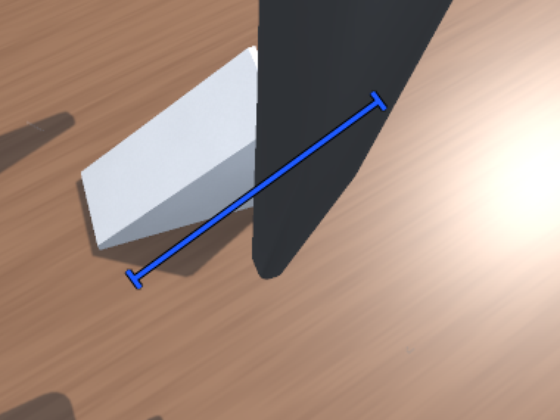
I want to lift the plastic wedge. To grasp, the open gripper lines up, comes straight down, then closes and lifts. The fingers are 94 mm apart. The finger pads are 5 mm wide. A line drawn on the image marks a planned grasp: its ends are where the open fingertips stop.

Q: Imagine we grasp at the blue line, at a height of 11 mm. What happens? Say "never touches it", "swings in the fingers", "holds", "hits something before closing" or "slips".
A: slips
